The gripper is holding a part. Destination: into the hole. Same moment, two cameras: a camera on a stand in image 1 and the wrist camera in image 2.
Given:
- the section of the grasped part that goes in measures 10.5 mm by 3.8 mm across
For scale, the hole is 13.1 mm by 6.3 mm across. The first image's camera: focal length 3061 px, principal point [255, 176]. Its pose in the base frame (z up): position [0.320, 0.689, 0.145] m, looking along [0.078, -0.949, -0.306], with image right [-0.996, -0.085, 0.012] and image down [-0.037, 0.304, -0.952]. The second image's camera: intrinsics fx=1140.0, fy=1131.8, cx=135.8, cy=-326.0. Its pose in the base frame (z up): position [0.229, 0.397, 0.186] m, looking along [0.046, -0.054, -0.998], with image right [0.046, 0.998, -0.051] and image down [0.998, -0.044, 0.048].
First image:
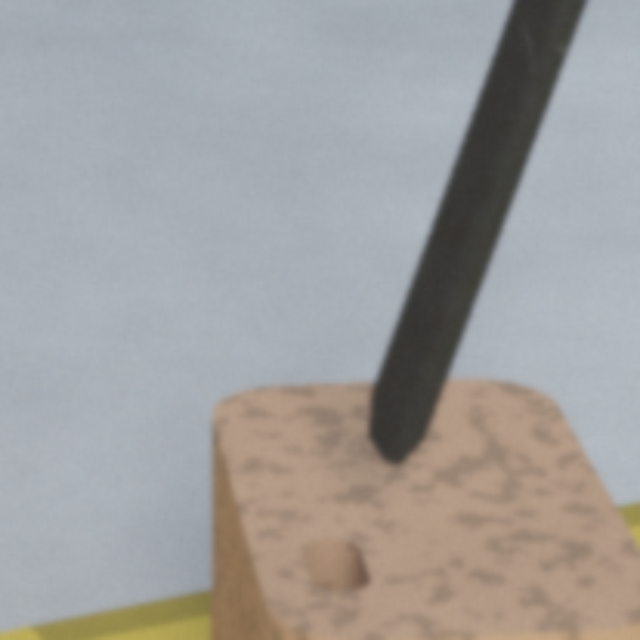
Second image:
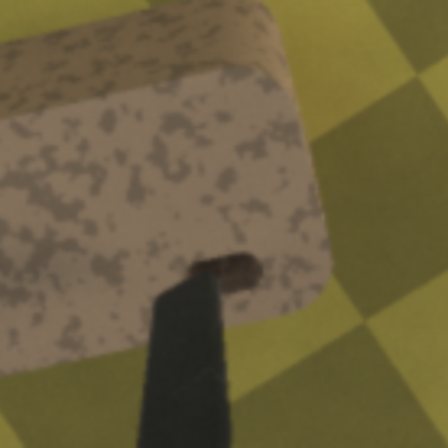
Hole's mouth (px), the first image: [335, 564]
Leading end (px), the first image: [385, 450]
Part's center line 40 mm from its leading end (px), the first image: [510, 107]
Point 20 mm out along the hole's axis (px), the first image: [339, 386]
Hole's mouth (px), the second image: [222, 275]
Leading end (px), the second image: [186, 288]
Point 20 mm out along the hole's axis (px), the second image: [225, 356]
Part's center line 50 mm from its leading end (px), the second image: [184, 415]
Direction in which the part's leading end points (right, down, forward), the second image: [0.05, 0.25, 0.97]
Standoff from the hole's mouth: 0.0109 m
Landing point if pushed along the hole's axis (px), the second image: [187, 248]
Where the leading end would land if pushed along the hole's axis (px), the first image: [382, 545]

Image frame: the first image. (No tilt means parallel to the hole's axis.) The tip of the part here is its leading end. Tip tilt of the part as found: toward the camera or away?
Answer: As found, the tip is tilted 1.6° away from the camera.

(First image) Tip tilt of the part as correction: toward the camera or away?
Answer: As correction, the tip should be tilted 1.6° toward the camera.

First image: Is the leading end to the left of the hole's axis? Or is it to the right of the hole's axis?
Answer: Right

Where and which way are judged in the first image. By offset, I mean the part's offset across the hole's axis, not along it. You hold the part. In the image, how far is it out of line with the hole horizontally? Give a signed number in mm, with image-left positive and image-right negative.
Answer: -4.9 mm

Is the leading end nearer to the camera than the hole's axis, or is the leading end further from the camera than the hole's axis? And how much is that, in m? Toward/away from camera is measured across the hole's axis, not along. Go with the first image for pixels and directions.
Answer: Further, 0.0052 m

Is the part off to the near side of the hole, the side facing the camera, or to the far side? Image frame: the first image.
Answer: far

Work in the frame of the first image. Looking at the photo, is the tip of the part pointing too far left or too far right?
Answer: It's pointing too far left.

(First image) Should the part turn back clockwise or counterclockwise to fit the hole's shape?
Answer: clockwise

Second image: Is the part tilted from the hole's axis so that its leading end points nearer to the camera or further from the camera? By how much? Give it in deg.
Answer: Further, 17.1 degrees

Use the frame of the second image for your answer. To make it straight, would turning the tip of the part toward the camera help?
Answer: Yes
